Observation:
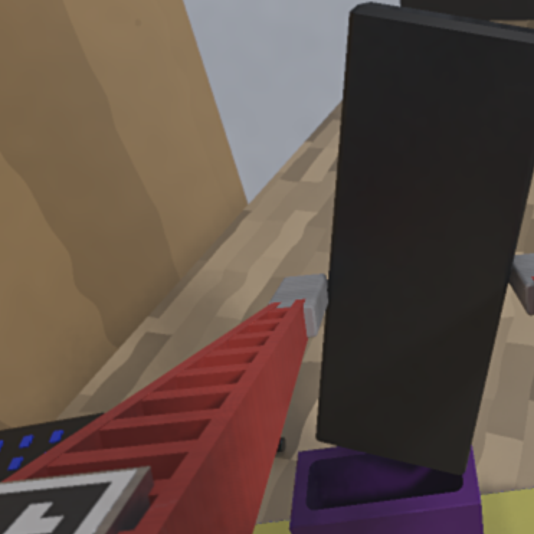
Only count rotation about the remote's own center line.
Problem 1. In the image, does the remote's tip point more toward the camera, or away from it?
Away

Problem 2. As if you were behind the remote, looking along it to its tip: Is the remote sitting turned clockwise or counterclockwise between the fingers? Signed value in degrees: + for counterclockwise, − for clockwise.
-13.6

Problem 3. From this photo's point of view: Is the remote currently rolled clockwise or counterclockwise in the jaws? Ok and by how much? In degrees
13.6° clockwise
